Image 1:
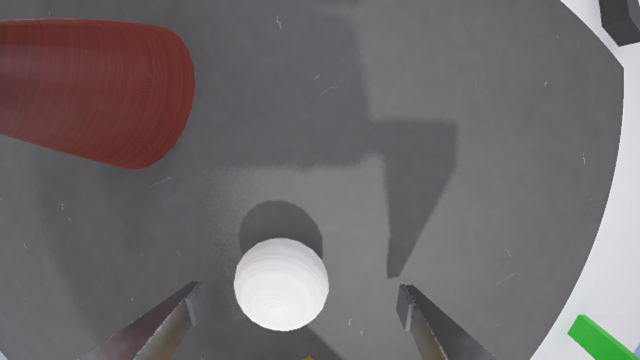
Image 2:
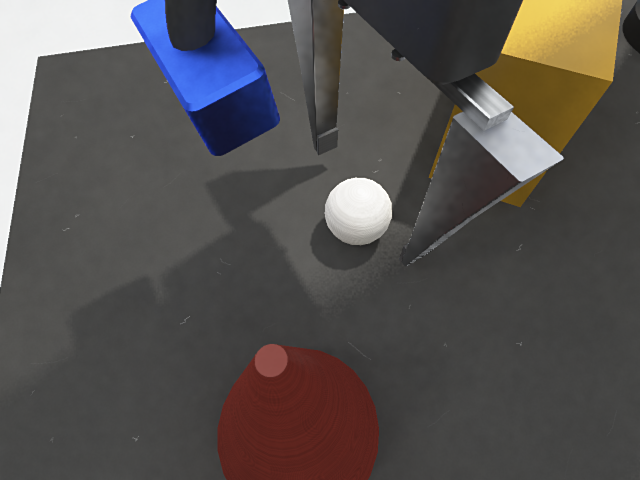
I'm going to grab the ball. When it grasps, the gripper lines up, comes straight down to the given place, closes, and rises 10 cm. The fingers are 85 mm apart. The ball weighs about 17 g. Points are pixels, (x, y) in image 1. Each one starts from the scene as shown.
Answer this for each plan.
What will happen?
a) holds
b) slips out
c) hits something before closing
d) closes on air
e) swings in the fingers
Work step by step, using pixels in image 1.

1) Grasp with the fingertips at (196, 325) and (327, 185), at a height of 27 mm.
Way in: clear.
The fingers overlap it by 9 mm from their tips.
They meet a corner or a slope.
That's too steep for friction to hold.
Answer: b

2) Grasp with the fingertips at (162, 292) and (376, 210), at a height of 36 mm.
Way in: clear.
Between the pads: nothing. They close 4 mm short of it.
Answer: d

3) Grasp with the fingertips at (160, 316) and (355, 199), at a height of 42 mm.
Way in: clear.
Between the pads: nothing. They close 9 mm short of it.
Answer: d

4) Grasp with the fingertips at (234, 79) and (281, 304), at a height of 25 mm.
Way in: a finger hits the ball at (279, 322).
Answer: c
